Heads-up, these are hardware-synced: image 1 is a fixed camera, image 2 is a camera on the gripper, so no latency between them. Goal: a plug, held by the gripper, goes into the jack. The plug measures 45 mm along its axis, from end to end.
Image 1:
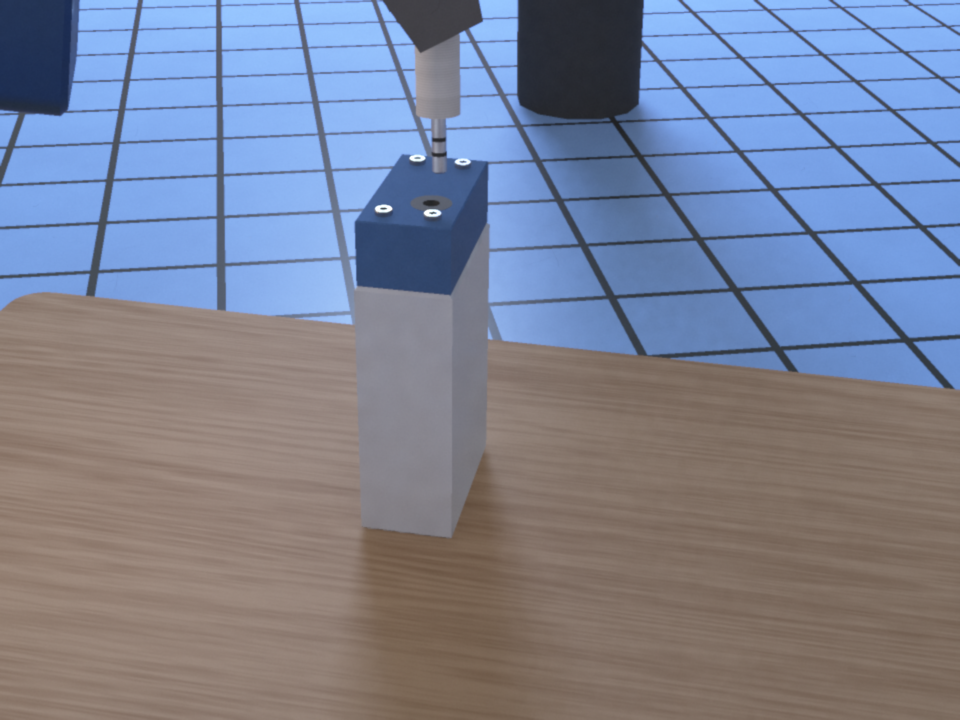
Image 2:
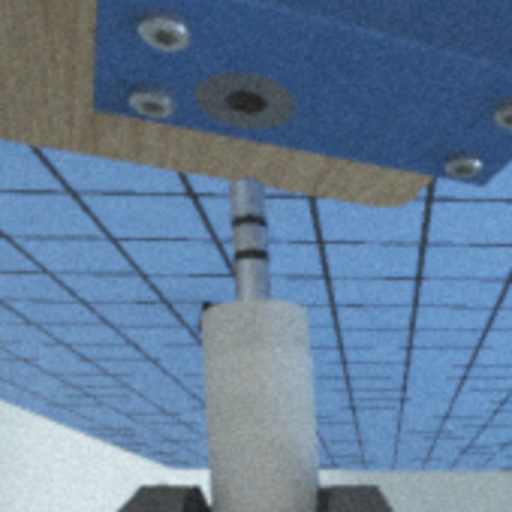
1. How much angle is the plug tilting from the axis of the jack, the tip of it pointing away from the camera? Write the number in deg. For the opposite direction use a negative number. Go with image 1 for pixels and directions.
-5
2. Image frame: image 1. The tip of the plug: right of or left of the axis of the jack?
Right
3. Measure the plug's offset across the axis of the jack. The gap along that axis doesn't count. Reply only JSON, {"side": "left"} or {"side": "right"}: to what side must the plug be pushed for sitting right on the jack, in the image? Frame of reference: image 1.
{"side": "left"}
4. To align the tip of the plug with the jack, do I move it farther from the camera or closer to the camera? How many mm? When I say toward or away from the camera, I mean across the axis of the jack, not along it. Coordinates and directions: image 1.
0 mm
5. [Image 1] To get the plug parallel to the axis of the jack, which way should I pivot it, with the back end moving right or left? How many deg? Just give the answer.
Right, 1 degree
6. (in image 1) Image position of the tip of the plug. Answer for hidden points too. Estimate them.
(439, 172)
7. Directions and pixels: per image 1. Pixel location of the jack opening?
(431, 203)
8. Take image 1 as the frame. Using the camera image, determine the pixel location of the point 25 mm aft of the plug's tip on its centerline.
(437, 65)
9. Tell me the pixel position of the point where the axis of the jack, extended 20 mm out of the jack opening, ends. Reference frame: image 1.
(431, 122)
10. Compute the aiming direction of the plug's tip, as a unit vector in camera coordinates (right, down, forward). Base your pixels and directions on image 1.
[0.01, 0.92, 0.39]
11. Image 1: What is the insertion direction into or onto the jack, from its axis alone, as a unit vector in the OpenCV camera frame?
[-0.01, 0.88, 0.48]
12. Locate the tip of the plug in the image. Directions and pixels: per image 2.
(246, 182)
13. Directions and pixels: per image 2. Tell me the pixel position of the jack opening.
(245, 102)
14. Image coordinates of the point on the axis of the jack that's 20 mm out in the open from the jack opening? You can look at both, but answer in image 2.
(238, 295)
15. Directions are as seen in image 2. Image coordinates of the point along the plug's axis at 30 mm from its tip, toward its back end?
(265, 479)
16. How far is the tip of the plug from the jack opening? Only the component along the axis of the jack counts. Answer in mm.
8 mm
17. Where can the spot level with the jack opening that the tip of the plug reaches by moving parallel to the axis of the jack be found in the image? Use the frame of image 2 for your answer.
(249, 112)
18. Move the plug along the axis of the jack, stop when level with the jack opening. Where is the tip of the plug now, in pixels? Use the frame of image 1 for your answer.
(439, 202)
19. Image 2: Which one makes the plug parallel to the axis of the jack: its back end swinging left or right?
Left
